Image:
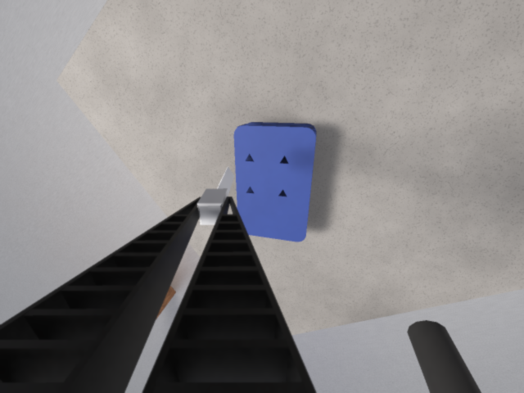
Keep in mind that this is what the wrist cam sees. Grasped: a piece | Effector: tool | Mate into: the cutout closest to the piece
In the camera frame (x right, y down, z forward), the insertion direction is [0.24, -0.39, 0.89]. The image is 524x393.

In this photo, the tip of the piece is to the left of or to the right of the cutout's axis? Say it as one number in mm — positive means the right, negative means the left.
+0.1

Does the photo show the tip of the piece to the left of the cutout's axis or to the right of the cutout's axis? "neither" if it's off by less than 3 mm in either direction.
neither

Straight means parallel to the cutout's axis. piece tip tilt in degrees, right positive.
-14

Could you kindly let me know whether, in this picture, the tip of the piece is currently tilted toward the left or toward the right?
The tip is tilted toward the left.

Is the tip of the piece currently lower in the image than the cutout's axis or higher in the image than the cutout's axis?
higher

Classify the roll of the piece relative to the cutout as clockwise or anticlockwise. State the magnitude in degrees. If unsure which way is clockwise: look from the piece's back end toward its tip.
Unclear from this view: somewhere between 10° clockwise and 18° anticlockwise. I'd look again from closer, or from another side.
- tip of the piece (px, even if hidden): [228, 172]
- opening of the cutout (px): [249, 158]
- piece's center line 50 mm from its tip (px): [219, 195]
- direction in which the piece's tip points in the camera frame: [0.00, -0.41, 0.91]
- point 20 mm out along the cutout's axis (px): [244, 163]

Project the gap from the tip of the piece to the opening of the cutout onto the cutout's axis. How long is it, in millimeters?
Hard to tell from this far: probably 53 to 80 mm. A closer look would settle it.
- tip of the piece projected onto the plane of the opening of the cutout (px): [249, 155]
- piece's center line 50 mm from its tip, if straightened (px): [202, 194]
